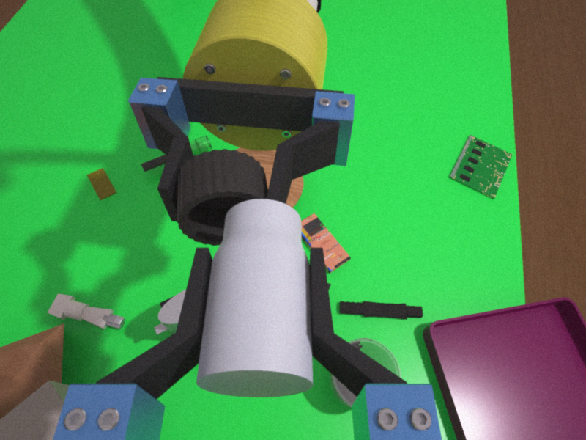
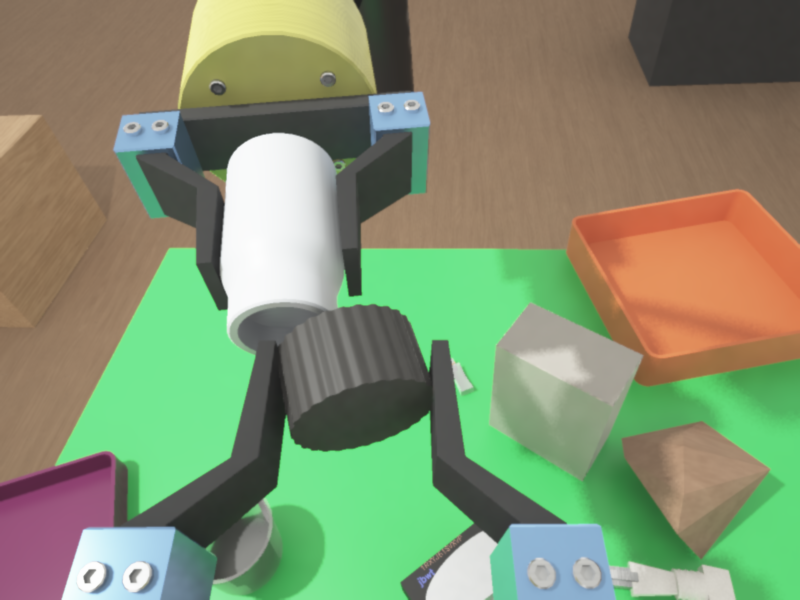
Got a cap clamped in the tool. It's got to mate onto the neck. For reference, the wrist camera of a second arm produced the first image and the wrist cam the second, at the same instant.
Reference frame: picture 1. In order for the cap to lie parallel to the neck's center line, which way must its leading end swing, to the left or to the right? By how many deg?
9 degrees left
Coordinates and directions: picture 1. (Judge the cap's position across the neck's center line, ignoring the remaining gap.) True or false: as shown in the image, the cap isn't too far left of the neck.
False
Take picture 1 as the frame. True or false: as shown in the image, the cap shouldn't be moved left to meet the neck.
True
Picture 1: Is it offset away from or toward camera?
Away
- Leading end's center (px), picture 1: [225, 221]
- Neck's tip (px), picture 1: [263, 221]
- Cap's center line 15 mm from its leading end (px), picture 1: [223, 190]
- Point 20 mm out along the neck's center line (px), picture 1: [265, 179]
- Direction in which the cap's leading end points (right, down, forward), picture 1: [0.16, 0.81, -0.56]
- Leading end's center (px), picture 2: [345, 346]
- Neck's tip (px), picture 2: [284, 332]
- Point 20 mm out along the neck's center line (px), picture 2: [284, 406]
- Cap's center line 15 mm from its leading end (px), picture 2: [360, 397]
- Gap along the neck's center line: 3.2 mm
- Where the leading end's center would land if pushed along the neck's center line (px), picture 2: [344, 335]
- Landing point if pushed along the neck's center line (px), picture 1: [224, 228]
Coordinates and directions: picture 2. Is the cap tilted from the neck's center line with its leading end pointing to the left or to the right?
Left
